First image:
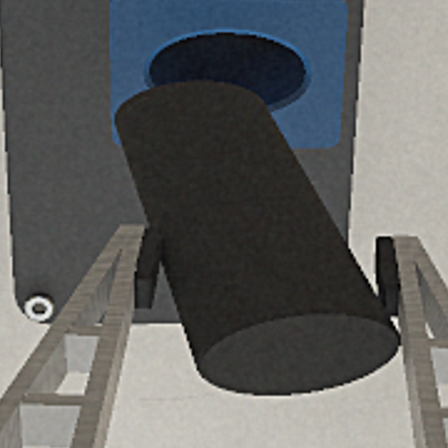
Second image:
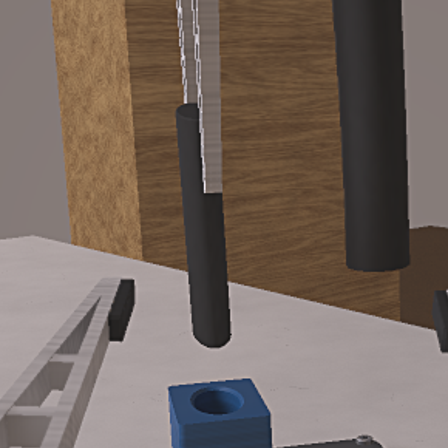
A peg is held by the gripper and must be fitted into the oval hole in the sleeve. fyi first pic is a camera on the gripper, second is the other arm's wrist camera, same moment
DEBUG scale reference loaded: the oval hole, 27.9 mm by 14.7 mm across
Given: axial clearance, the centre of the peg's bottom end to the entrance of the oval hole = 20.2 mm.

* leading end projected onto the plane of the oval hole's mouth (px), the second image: (215, 393)
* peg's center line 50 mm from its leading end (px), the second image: (201, 181)
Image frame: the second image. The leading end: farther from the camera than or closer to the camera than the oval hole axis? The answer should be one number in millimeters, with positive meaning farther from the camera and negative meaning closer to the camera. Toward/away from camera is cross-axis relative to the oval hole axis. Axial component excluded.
7
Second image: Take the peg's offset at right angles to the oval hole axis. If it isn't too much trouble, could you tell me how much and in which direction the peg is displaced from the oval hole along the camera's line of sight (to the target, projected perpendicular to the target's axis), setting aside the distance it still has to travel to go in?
7 mm away from the camera
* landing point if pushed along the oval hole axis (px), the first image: (189, 71)
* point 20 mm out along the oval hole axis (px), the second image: (213, 338)
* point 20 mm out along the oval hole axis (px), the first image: (232, 116)
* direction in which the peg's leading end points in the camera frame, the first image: [-0.26, -0.47, 0.84]
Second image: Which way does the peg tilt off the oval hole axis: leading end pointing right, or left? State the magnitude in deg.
right, 1°
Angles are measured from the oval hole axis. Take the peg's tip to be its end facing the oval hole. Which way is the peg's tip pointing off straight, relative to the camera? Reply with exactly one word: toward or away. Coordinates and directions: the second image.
away
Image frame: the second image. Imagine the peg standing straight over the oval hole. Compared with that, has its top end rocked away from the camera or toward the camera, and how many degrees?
Toward the camera, 10 degrees.
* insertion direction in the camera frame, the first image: [-0.10, -0.45, 0.89]
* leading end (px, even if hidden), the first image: (190, 114)
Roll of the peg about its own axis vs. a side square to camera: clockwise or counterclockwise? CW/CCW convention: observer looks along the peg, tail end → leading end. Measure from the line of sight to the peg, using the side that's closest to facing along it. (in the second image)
counterclockwise
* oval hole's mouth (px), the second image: (216, 399)
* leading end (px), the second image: (211, 333)
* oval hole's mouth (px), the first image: (228, 74)
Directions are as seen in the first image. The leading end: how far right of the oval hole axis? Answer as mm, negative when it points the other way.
-7
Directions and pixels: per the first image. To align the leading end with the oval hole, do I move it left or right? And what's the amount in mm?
right, 7 mm
